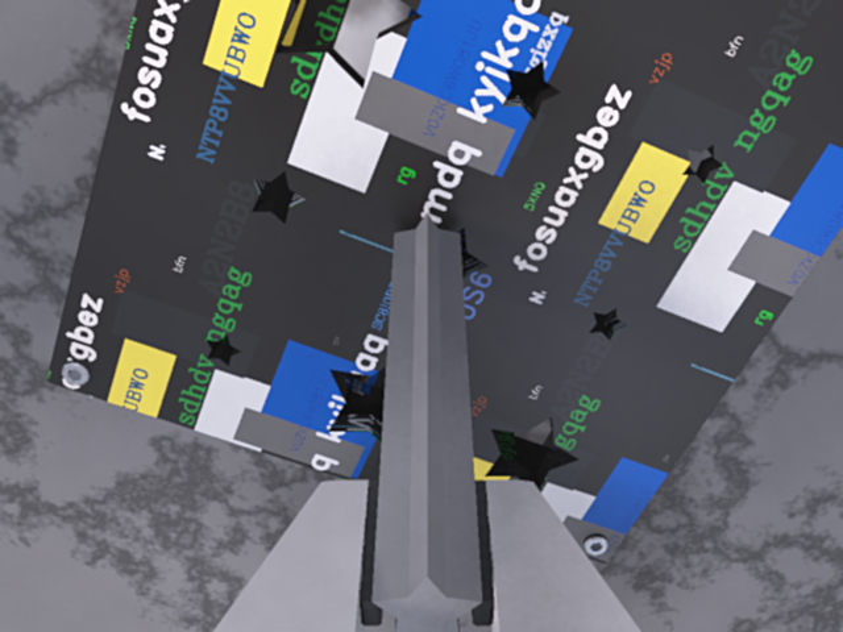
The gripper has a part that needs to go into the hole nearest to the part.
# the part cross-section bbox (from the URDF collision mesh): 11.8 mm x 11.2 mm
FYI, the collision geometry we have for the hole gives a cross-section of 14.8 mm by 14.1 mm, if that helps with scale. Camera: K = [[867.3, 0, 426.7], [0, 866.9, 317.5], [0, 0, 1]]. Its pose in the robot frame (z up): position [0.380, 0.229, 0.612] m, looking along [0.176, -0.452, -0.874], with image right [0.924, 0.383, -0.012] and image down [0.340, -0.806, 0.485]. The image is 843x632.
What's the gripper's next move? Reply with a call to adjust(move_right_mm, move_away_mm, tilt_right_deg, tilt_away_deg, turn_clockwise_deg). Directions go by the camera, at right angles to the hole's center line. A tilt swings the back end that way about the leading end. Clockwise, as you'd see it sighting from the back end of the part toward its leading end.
adjust(3.8, 5.1, -1, -7, 22)
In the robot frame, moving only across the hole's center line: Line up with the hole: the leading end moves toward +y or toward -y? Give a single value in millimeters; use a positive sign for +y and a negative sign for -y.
-3.3
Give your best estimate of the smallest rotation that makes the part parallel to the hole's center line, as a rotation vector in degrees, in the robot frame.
[-6, -3, 0]
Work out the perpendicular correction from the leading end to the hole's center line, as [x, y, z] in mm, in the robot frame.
[5.4, -3.3, 0.0]
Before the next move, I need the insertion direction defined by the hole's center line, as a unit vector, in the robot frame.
[0.00, 0.00, -1.00]
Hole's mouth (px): (447, 262)
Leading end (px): (427, 242)
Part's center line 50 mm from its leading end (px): (427, 433)
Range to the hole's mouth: 16.2 cm
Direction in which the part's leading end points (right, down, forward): [0.00, -0.59, 0.81]
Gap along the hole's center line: 2.2 mm
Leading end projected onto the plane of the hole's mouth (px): (427, 237)
